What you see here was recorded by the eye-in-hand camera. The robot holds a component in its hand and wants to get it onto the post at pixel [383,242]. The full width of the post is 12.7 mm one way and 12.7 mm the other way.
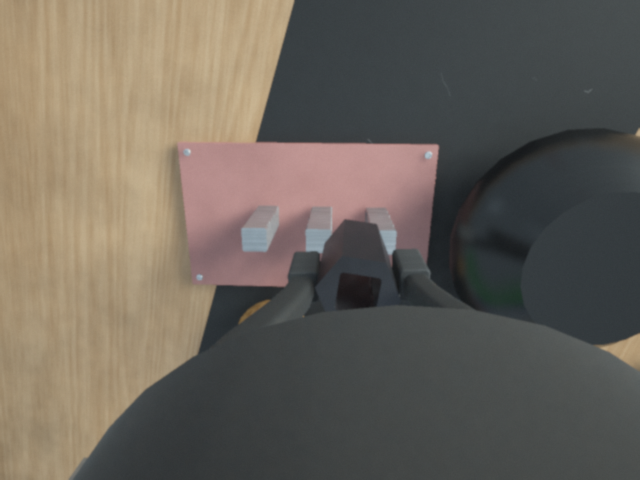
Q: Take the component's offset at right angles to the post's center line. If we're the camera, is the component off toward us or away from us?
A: toward us

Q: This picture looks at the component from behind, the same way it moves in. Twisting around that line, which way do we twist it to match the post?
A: Counterclockwise.

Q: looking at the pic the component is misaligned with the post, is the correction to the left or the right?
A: to the right

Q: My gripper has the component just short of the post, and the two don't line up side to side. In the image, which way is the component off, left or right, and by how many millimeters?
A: Left, 13 mm

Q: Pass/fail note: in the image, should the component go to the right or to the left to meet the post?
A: To the right

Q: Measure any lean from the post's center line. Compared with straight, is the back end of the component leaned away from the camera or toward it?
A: Toward the camera

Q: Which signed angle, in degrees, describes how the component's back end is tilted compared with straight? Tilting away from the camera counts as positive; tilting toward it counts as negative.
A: -3°

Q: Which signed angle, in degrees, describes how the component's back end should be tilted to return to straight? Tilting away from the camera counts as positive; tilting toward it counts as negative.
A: +3°
